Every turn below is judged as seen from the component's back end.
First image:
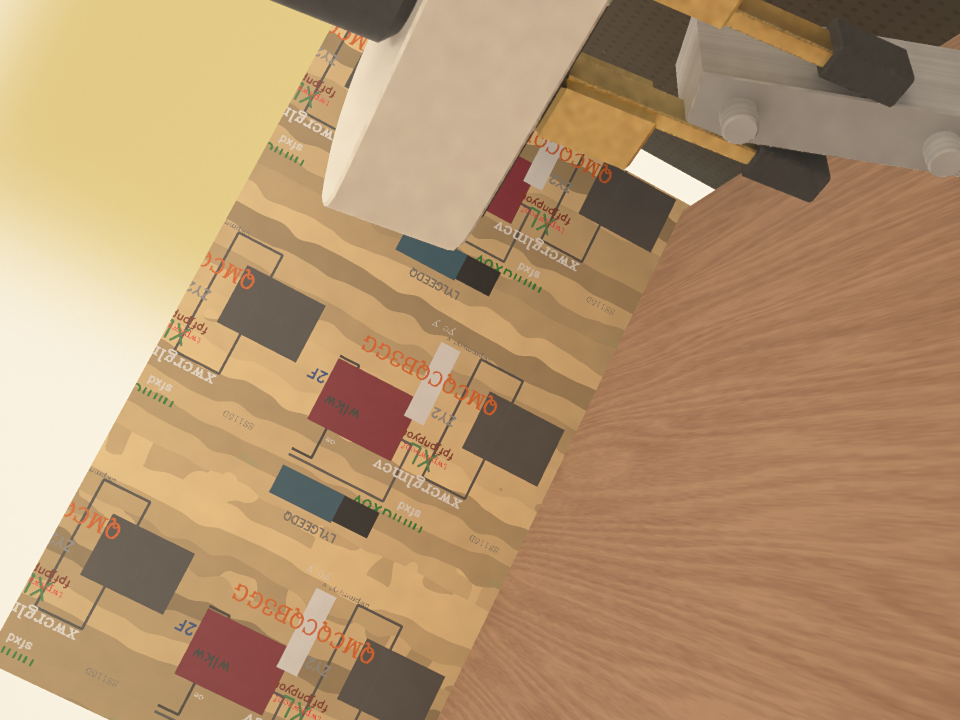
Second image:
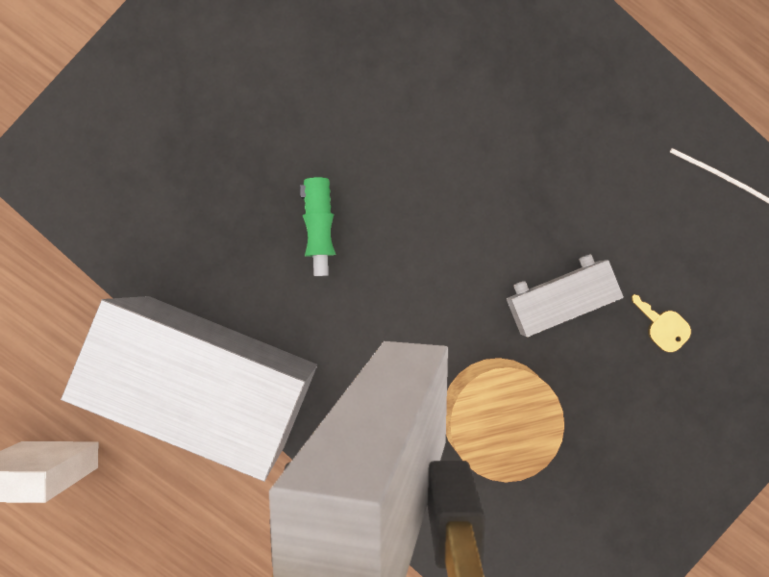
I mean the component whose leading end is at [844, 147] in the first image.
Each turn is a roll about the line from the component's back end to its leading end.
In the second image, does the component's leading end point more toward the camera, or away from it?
away
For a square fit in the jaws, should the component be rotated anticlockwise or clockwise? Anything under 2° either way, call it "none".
anticlockwise
